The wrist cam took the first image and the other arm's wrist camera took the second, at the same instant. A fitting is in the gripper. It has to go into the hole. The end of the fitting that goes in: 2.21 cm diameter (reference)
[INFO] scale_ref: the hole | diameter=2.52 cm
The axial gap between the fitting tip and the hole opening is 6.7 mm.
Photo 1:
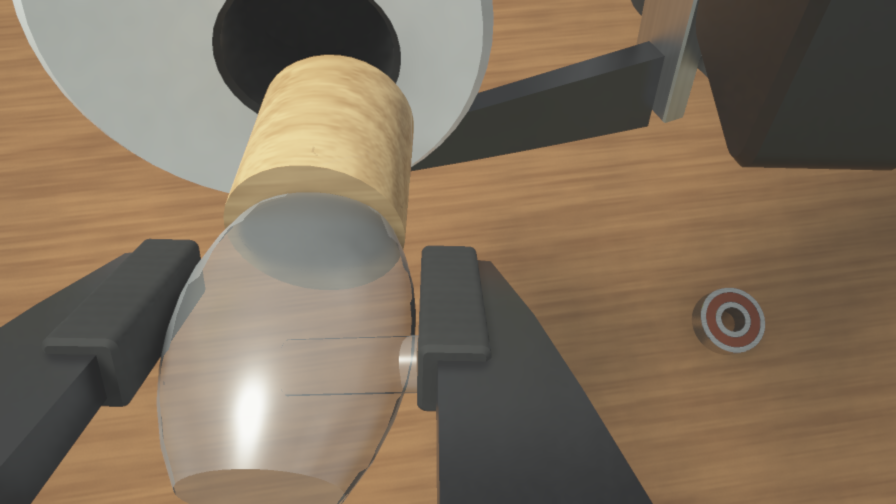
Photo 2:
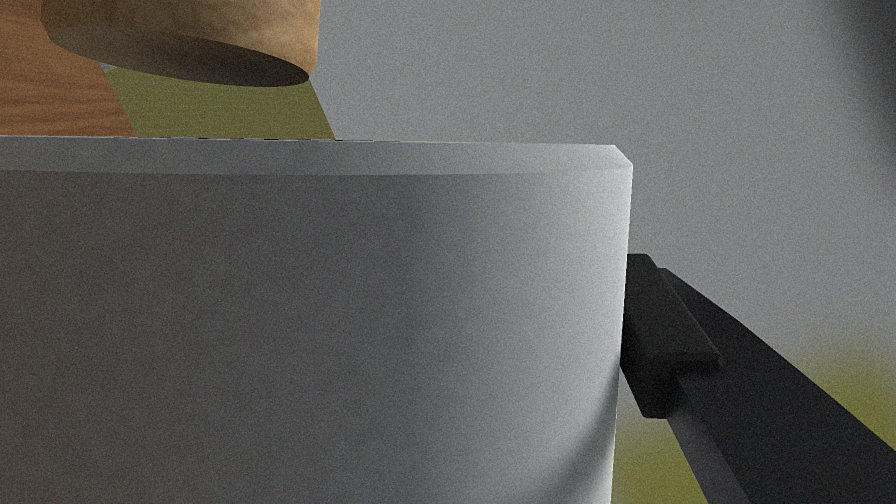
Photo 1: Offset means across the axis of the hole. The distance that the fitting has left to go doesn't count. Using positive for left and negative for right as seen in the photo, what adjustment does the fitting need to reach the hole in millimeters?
+5 mm
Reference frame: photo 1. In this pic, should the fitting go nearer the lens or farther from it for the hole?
Nearer
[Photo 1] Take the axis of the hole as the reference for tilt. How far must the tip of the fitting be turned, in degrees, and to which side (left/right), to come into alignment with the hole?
7 degrees, left
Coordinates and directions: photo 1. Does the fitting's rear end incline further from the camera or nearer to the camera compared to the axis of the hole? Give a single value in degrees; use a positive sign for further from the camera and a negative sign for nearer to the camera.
-2
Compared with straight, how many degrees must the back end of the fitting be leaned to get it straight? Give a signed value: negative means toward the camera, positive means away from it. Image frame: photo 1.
+2°
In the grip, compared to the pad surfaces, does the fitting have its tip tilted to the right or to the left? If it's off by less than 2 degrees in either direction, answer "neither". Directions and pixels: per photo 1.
neither
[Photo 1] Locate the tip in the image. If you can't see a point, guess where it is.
(340, 118)
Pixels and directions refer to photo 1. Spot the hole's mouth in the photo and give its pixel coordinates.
(309, 59)
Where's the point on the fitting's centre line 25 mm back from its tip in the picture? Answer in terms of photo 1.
(314, 241)
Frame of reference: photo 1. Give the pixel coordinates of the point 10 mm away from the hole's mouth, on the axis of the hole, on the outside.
(306, 101)
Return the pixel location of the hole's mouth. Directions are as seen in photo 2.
(271, 139)
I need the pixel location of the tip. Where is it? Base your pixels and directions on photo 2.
(188, 62)
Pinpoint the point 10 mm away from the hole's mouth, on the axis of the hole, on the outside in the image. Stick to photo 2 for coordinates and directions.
(267, 30)
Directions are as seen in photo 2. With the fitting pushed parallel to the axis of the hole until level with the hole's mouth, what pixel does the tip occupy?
(192, 138)
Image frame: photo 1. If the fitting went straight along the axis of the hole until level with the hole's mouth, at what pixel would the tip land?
(340, 90)
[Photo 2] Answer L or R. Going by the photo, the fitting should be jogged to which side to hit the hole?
R
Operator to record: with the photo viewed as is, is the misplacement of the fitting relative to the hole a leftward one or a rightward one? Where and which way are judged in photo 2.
Leftward
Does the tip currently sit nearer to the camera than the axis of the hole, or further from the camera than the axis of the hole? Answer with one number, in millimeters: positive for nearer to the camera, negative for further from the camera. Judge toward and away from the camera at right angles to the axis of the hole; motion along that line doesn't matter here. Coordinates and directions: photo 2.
1
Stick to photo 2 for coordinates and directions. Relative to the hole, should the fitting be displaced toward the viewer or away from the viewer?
Away from the viewer
